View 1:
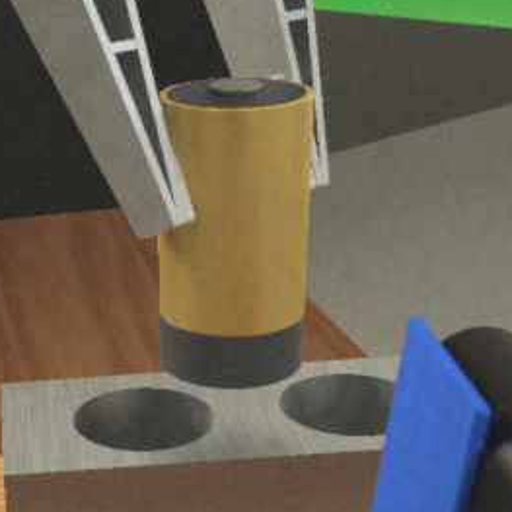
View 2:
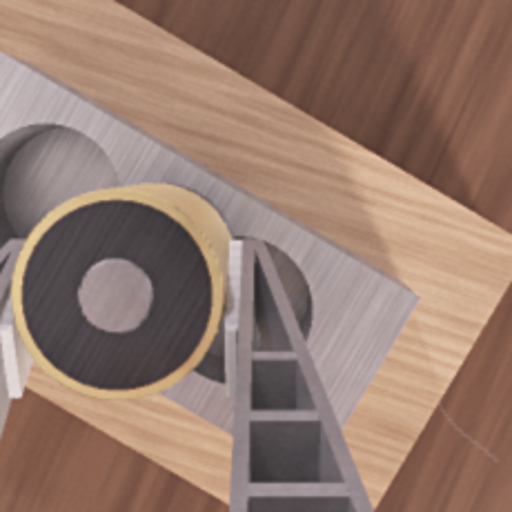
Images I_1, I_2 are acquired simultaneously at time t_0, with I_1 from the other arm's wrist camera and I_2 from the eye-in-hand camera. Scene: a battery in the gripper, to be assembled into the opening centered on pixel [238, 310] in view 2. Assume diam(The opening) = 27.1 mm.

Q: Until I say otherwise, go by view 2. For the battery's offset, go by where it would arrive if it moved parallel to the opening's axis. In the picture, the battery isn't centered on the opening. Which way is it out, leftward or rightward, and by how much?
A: Leftward, 12.5 mm
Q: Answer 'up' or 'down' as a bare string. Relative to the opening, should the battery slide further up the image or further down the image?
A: down
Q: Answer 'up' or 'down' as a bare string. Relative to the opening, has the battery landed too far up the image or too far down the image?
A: up
